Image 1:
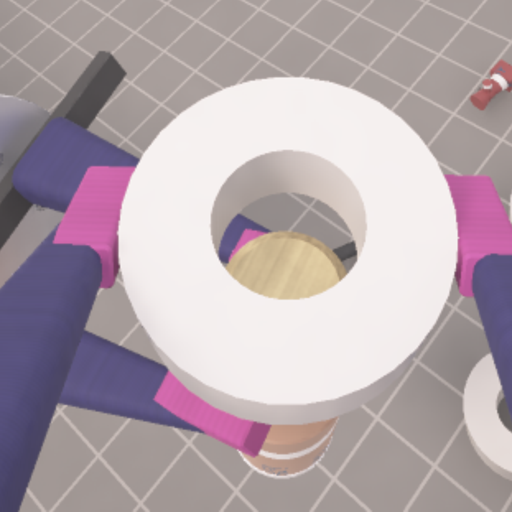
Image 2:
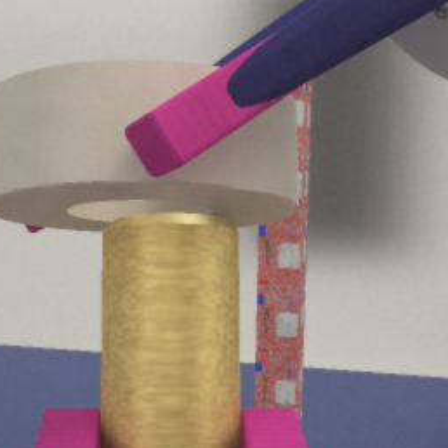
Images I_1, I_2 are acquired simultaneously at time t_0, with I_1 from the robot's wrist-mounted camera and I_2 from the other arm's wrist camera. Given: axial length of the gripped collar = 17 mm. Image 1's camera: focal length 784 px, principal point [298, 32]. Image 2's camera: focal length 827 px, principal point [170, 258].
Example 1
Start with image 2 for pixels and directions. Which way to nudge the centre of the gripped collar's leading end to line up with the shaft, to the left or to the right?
Right

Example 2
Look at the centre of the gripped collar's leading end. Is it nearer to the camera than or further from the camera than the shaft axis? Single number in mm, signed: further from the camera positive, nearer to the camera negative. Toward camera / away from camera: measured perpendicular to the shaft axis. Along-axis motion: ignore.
-1.9

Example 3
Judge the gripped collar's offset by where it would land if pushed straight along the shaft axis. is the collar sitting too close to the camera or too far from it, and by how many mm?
too close to the camera, 1.9 mm
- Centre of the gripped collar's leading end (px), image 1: [287, 258]
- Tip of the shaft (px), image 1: [285, 292]
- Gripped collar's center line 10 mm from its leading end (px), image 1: [288, 237]
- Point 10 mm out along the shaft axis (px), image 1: [285, 273]
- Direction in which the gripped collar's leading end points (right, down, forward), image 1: [-0.02, 0.57, 0.82]
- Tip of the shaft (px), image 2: [170, 221]
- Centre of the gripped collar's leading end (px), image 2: [140, 212]
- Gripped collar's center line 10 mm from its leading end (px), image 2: [140, 154]
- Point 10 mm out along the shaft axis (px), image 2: [170, 164]
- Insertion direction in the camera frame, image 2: [0.00, 0.99, -0.10]
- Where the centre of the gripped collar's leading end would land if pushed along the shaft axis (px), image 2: [140, 219]
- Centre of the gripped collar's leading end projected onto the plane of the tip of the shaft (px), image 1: [287, 260]

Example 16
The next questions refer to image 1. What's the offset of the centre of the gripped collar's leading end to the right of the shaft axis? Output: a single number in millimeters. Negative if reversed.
0.3
